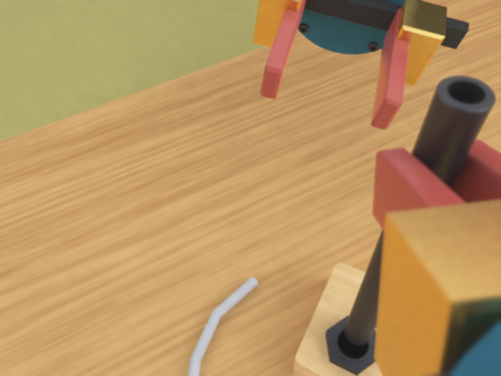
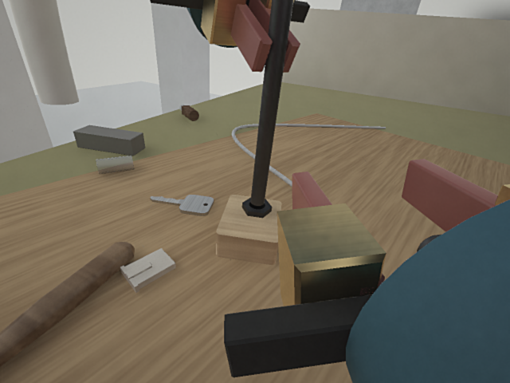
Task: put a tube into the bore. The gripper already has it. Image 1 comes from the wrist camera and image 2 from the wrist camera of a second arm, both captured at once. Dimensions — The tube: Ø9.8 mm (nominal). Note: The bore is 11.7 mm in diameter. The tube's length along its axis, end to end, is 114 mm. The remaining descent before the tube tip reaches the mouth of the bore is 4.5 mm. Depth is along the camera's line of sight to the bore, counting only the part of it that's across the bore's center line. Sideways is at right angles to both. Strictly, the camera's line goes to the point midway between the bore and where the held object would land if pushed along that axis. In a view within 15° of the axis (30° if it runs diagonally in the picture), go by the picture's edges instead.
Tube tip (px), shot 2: (257, 201)
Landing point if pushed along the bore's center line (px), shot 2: (256, 206)
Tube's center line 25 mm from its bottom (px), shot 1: (370, 304)
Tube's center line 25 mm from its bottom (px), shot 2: (261, 170)
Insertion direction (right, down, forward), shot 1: [0.04, 0.59, 0.81]
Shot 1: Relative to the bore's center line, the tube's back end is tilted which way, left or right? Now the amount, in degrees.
1° left
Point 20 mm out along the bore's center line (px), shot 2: (259, 180)
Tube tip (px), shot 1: (357, 332)
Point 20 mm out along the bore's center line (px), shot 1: (362, 324)
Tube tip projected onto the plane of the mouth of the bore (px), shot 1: (355, 336)
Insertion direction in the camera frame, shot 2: [-0.09, 0.85, 0.52]
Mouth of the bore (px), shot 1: (353, 342)
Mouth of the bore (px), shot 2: (257, 204)
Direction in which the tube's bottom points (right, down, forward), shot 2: [-0.10, 0.83, 0.55]
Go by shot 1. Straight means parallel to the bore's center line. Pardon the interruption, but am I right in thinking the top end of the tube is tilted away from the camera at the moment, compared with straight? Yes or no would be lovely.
Yes
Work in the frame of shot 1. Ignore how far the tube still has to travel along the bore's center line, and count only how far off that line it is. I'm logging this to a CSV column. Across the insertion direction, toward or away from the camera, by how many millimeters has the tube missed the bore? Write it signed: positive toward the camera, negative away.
-3
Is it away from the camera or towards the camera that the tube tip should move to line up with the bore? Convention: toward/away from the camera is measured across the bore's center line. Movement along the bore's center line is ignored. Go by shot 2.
Away
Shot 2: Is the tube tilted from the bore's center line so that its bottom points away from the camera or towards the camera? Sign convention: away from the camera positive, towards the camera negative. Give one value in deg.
2
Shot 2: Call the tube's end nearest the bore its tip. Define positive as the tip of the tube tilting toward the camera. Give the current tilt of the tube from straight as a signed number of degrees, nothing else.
-2
